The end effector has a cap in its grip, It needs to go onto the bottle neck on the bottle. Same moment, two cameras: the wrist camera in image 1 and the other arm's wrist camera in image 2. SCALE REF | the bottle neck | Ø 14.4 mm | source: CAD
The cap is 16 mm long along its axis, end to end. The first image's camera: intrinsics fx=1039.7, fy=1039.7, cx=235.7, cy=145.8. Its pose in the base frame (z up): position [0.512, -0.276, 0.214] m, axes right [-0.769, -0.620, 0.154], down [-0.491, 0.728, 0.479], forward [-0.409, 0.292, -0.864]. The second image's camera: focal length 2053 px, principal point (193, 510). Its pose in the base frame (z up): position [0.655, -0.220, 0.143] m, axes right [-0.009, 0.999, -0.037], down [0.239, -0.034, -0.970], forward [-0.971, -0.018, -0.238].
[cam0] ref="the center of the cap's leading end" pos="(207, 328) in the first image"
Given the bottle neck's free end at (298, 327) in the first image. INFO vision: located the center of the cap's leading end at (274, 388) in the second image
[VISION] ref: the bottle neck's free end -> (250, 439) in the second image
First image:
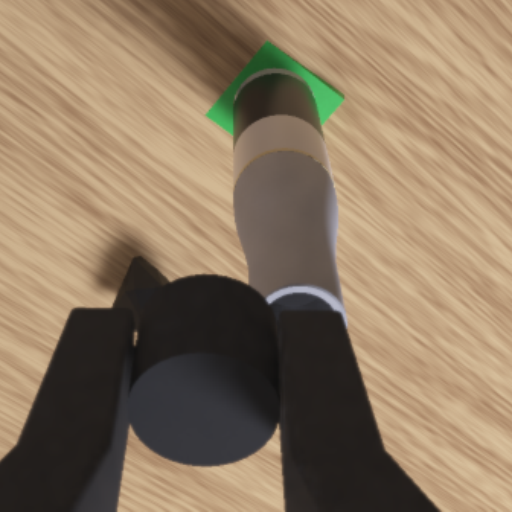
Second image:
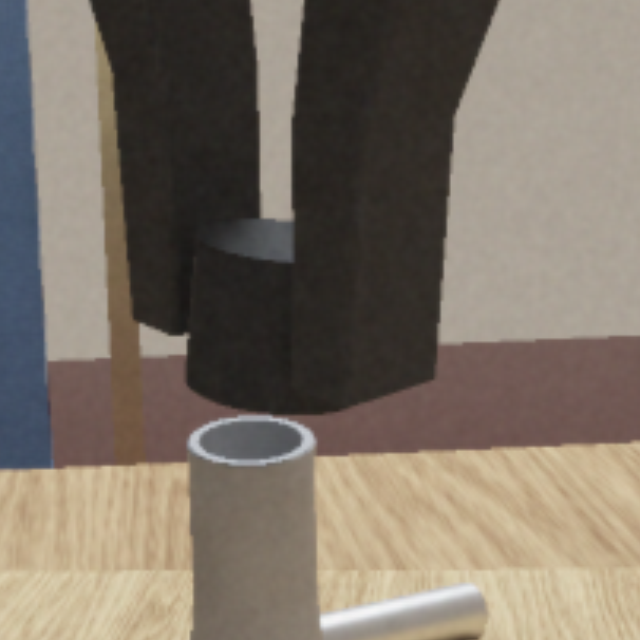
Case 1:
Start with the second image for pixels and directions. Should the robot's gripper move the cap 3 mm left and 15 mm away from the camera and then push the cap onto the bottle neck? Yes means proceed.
No. Tilt the cap's back end 6° left and 4° toward the camera, pivoting on its leading end. Then make that move, and push it straight on.
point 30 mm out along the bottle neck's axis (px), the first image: (313, 460)
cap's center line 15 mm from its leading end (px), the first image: (203, 408)
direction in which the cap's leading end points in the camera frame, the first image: [0.01, -0.50, 0.87]
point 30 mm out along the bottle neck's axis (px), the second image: (243, 179)
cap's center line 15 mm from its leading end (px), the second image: (287, 246)
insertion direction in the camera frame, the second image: [0.04, 0.91, 0.42]
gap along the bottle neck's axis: 12 mm
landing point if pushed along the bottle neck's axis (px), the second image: (276, 493)
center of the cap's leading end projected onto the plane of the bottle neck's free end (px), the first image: (209, 283)

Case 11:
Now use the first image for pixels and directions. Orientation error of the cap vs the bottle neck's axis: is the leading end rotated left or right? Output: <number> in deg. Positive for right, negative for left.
1

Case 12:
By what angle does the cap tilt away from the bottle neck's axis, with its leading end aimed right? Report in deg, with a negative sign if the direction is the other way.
1

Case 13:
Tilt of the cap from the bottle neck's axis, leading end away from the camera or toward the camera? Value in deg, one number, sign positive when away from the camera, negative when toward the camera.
-8

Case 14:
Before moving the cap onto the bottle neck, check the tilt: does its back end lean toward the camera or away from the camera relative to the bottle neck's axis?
away
